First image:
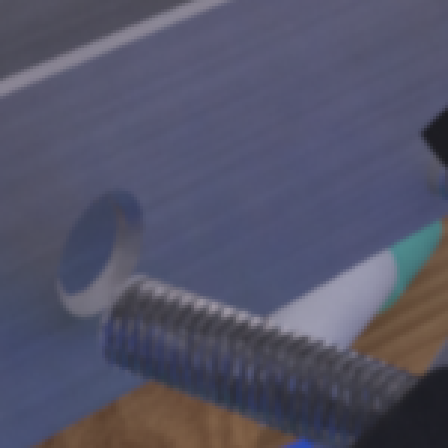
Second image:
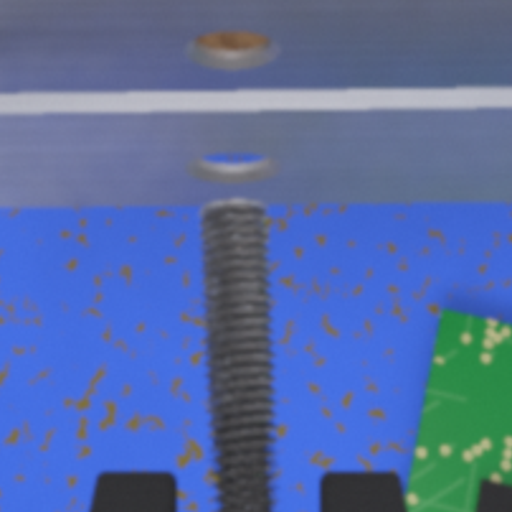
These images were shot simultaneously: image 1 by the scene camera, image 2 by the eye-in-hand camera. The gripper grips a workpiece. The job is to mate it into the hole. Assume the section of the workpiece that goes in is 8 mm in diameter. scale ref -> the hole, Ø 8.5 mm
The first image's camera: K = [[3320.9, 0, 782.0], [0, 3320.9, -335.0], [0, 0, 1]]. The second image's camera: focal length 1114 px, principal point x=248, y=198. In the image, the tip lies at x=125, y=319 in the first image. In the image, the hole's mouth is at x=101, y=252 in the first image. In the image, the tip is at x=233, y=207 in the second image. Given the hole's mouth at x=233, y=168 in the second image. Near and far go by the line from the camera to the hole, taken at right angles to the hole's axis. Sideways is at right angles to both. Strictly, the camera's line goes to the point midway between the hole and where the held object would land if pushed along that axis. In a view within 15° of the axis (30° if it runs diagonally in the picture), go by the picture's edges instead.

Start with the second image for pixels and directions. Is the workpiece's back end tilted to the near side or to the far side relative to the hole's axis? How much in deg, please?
0°
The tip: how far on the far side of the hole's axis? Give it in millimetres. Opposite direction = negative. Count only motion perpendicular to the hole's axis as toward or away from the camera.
5
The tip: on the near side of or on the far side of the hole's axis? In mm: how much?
far side, 5 mm
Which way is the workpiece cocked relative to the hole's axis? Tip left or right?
left
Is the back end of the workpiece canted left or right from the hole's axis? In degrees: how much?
right, 2°
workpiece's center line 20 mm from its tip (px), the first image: x=327, y=395
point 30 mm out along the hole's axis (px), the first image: x=400, y=368
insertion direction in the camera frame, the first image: [-0.87, -0.22, 0.44]
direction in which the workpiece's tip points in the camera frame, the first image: [-0.88, -0.22, 0.42]
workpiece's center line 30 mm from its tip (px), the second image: x=244, y=484
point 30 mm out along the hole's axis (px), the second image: x=236, y=452
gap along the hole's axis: 3 mm
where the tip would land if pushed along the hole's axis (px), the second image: x=233, y=182
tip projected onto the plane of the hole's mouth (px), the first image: x=97, y=308
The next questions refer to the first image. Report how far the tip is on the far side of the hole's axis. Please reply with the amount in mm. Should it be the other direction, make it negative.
3
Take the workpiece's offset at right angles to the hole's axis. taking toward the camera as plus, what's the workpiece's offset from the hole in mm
-3 mm
